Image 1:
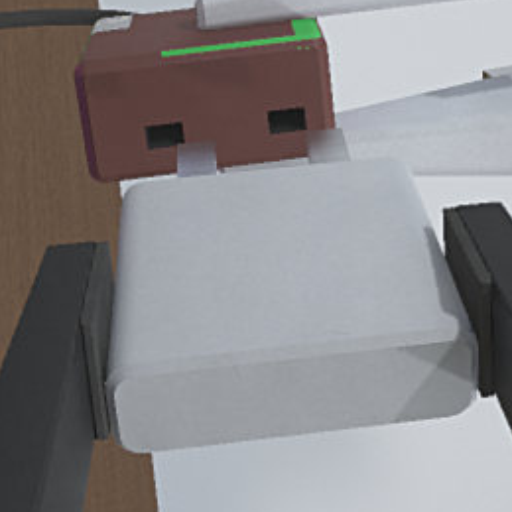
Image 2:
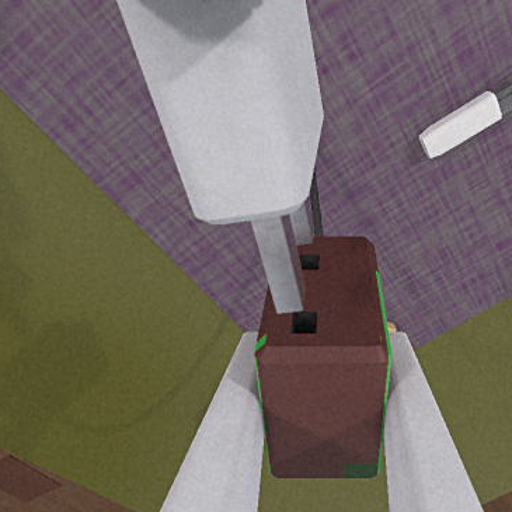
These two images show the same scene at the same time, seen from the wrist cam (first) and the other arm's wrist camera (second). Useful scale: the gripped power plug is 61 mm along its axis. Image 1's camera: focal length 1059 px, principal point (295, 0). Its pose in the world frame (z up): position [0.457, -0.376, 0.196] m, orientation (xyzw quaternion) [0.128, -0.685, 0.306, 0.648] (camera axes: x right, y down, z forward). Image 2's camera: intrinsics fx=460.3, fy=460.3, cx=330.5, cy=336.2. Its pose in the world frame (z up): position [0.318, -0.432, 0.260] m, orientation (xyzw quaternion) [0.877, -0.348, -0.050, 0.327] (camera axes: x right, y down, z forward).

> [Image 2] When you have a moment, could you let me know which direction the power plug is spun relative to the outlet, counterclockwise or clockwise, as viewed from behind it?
Clockwise
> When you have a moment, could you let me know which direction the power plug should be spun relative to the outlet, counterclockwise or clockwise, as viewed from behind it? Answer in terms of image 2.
Counterclockwise
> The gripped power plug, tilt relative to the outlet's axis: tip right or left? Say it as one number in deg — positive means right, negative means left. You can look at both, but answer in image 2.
9
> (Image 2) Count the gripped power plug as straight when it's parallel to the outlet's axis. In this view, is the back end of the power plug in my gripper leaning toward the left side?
Yes
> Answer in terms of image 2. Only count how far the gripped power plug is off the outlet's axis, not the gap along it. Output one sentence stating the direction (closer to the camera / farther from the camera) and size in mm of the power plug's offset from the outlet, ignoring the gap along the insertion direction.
The power plug is 6 mm closer to the camera.
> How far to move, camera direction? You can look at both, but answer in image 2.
6 mm away from the camera.
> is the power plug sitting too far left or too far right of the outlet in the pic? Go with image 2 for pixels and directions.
too far left
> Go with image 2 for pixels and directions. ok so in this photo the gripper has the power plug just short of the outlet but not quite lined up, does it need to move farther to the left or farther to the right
farther to the right
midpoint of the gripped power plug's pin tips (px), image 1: (260, 144)
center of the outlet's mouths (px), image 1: (226, 128)
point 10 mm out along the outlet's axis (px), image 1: (227, 148)
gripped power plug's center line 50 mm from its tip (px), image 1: (288, 337)
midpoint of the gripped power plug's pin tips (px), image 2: (299, 267)
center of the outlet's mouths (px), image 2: (306, 289)
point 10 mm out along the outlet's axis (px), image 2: (305, 242)
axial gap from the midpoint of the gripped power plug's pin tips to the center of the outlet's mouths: 8 mm
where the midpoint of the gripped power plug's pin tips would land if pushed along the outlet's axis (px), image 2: (300, 305)
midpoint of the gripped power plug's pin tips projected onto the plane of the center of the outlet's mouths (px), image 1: (258, 128)
